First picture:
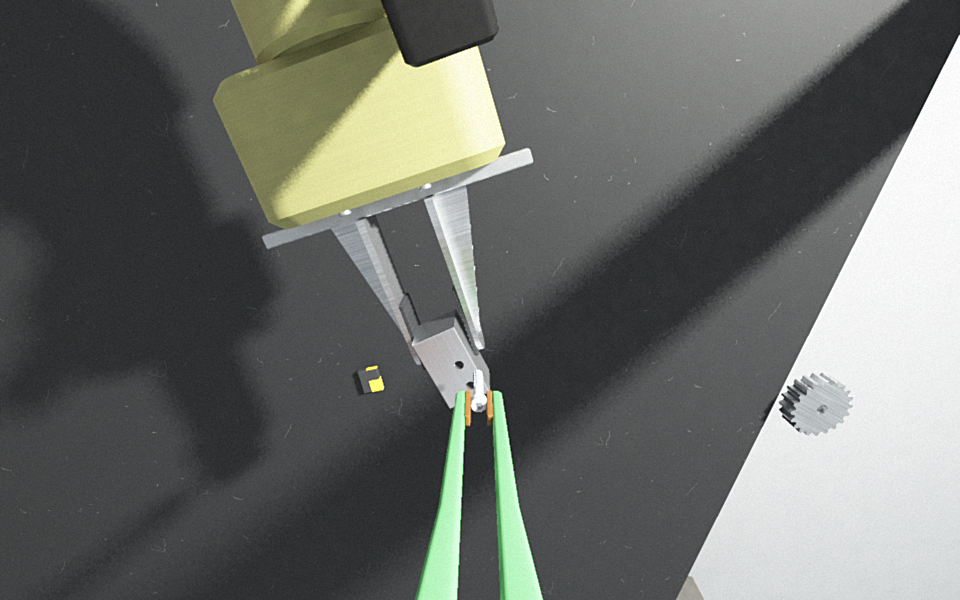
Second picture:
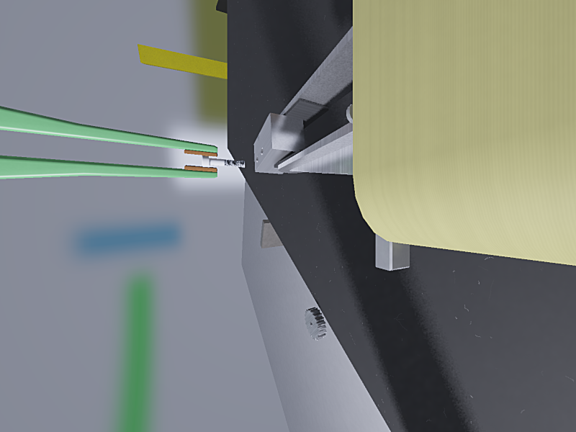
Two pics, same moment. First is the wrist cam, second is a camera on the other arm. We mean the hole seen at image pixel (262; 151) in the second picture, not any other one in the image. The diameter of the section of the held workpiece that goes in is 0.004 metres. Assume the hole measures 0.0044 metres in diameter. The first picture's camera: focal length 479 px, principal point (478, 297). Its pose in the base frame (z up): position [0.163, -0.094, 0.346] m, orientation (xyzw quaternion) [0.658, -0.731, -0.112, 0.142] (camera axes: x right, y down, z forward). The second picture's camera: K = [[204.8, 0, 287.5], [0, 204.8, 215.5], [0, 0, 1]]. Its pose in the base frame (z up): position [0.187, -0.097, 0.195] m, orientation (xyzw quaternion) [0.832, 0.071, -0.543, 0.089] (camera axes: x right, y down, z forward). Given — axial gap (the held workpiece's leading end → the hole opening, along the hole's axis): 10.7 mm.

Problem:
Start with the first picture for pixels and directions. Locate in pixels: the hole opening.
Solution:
(459, 365)
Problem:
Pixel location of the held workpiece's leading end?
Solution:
(477, 373)
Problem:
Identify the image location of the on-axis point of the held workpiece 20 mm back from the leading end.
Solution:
(478, 401)
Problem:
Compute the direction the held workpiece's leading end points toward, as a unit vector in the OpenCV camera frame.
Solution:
[-0.02, -0.37, 0.93]
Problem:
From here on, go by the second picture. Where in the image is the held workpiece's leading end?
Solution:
(244, 164)
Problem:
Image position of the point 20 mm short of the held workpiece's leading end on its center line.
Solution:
(208, 161)
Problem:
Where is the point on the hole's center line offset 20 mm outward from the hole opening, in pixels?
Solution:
(228, 147)
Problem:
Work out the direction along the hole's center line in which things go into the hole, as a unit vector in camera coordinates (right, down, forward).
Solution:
[0.92, -0.01, 0.39]
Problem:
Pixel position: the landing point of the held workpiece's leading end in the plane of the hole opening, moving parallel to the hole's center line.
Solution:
(261, 165)
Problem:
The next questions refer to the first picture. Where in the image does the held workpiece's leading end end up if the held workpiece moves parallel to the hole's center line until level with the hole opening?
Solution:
(477, 361)
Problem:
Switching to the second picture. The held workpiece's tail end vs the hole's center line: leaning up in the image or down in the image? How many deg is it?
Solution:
Down, 1°
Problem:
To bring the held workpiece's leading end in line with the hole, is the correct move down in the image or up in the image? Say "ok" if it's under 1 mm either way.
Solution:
Up
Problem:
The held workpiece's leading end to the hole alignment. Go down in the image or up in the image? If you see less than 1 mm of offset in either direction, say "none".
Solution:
Up
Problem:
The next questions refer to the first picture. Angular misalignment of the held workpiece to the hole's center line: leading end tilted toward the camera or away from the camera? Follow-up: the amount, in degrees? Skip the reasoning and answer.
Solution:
0°
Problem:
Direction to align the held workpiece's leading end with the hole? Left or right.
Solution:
Left
